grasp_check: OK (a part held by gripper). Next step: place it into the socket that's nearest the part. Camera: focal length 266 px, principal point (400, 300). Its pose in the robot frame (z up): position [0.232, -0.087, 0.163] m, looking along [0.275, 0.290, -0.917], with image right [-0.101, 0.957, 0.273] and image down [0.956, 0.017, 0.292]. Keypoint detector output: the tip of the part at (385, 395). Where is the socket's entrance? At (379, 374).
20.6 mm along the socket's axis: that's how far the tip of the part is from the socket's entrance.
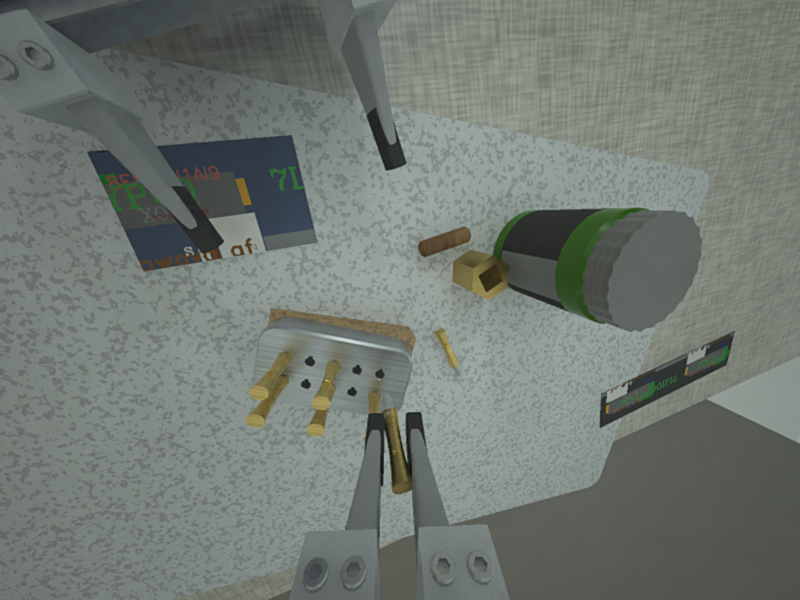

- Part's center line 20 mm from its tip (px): (392, 429)
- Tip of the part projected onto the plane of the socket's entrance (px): (385, 373)

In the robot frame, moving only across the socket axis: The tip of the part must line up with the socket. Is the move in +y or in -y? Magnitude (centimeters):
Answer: -y, 0.3 cm

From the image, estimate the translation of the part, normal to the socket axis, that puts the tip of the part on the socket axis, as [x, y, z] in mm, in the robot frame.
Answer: [1.0, -2.8, -0.6]

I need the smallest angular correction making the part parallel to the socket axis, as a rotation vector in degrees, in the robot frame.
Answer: [8, -9, -2]

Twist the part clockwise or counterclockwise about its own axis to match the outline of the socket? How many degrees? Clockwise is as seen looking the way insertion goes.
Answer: Unclear from this view: somewhere between 52° clockwise and 24° clockwise. I'd look again from closer, or from another side.

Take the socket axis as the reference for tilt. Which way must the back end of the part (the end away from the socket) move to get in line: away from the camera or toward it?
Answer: Toward it

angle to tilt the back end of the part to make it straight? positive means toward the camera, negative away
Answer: +9°

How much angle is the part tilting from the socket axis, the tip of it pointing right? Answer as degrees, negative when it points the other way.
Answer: -7
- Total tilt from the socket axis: 11°
